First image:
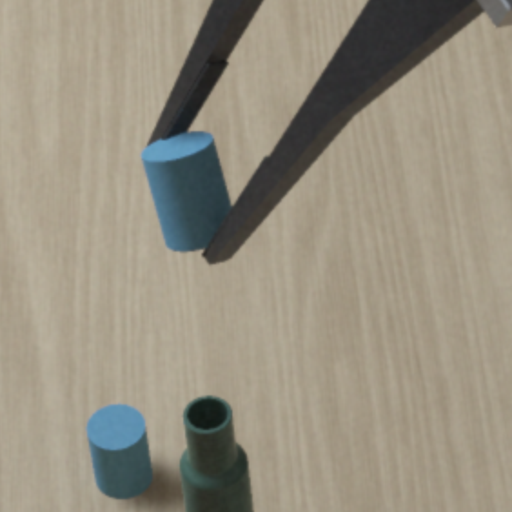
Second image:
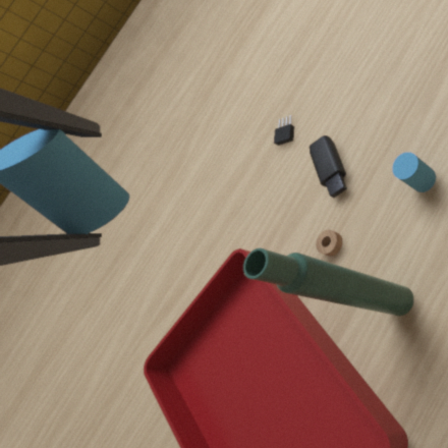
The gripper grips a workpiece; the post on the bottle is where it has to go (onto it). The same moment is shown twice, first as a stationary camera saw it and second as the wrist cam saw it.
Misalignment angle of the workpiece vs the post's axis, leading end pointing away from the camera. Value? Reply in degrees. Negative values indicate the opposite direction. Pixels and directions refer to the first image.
-25

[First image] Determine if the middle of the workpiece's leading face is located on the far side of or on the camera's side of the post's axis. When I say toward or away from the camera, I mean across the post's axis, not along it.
Far side

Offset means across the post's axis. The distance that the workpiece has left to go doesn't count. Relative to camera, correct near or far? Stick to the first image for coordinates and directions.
Near

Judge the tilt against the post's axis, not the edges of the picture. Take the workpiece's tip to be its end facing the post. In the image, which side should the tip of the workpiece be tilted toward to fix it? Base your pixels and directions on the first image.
Left

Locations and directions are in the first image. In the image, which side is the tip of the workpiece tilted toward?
Right
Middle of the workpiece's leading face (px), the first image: (201, 236)
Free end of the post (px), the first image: (207, 414)
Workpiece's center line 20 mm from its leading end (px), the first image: (180, 159)
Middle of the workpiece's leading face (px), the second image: (99, 213)
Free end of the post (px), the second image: (255, 263)
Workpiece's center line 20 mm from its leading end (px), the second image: (34, 158)
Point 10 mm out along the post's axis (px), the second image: (234, 257)
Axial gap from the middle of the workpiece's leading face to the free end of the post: 59.7 mm
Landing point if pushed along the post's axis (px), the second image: (265, 259)
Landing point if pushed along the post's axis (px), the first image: (221, 401)

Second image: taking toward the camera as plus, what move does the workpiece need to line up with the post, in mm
-4.6 mm

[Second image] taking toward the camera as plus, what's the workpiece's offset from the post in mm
+4.6 mm
